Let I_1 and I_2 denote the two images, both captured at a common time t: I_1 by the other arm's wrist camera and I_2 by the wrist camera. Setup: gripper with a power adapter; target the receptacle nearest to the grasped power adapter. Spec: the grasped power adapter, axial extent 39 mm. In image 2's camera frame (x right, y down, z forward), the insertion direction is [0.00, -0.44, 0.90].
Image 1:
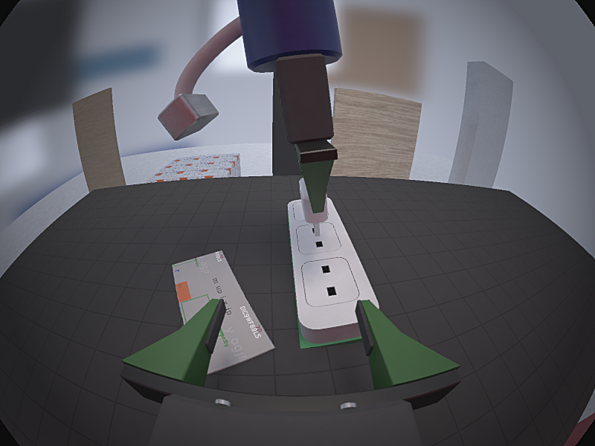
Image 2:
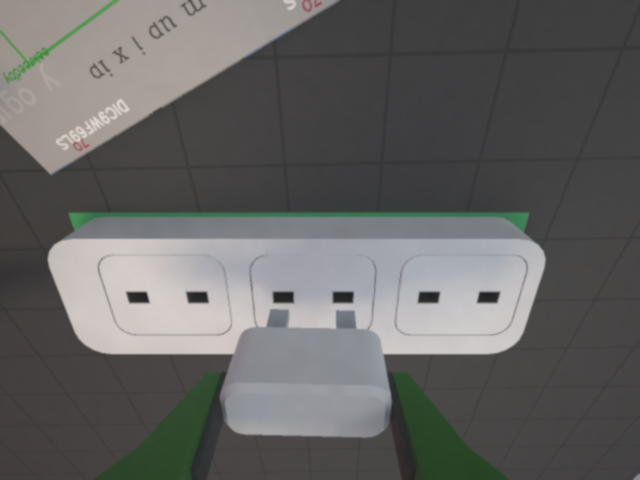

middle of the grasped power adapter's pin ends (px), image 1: (315, 226)
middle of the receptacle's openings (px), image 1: (317, 236)
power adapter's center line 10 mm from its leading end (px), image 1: (314, 217)
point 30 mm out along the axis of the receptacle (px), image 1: (315, 207)
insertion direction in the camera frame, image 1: [0.11, 0.85, 0.52]
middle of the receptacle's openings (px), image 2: (313, 297)
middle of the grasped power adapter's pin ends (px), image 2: (312, 313)
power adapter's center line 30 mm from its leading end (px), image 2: (307, 385)
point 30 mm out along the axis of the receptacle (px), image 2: (311, 357)
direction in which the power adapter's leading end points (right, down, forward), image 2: [0.03, -0.44, 0.90]
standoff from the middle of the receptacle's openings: 0.0110 m
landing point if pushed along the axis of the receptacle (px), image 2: (313, 294)
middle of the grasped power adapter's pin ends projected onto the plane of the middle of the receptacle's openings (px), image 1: (315, 237)
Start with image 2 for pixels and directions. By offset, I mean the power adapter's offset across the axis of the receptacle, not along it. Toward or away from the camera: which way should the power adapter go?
Away from the camera
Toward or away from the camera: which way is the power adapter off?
Toward the camera
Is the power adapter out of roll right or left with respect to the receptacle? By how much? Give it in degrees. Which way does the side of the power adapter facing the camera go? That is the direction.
0°
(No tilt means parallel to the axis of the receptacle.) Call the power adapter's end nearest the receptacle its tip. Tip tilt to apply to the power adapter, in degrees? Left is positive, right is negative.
+2°
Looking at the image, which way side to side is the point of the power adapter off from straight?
Right
